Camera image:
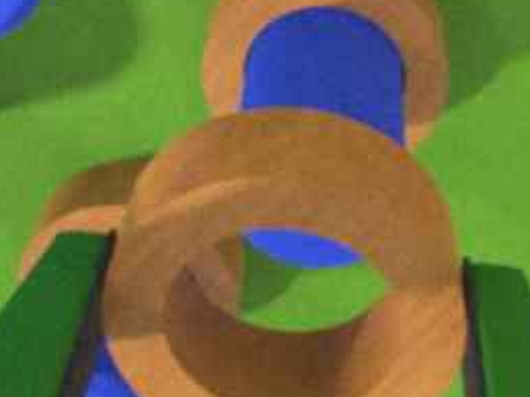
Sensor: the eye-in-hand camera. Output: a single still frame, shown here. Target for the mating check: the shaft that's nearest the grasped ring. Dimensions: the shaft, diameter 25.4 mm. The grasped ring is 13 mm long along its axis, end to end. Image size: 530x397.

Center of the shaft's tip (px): [315, 204]
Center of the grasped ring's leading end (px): [289, 246]
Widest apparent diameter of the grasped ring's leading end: 333 px
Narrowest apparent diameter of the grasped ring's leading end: 264 px
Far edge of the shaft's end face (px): [310, 265]
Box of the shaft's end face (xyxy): [238, 139, 393, 266]
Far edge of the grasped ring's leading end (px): [279, 371]
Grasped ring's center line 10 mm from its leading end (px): [283, 308]
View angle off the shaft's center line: 39.3°
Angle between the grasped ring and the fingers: 0.0°
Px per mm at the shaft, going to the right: 7.3
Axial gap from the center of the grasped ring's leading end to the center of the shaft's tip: 16.8 mm
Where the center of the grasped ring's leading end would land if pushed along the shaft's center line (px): [297, 158]
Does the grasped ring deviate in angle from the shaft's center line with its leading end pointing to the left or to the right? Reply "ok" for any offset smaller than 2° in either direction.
ok
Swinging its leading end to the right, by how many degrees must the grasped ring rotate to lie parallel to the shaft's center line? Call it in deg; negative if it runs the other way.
0.3
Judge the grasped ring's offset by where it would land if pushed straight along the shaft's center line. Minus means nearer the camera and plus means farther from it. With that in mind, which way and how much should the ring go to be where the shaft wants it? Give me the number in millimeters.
+7.2 mm
